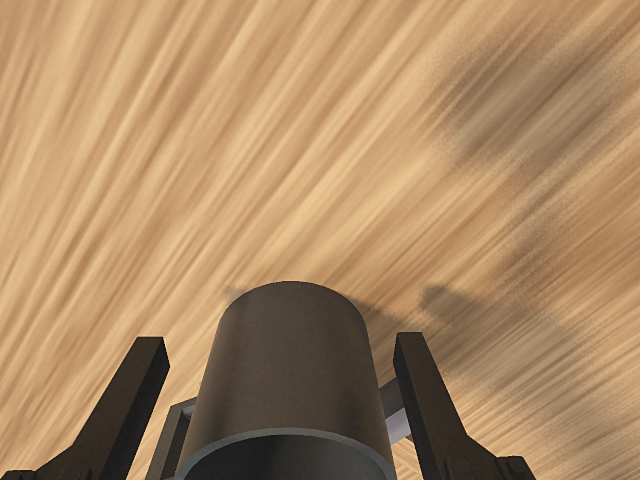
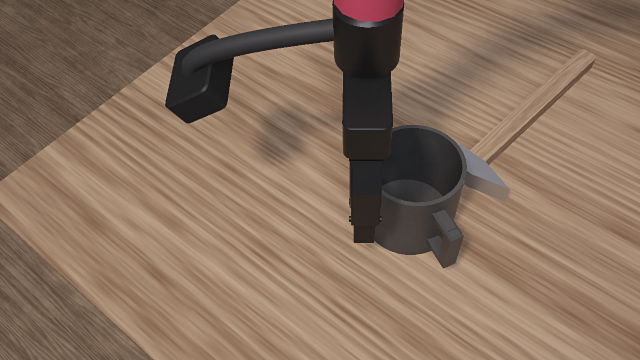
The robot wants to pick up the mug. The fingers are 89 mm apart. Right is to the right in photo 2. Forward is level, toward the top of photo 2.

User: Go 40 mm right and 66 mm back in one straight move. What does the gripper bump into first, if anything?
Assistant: The mug
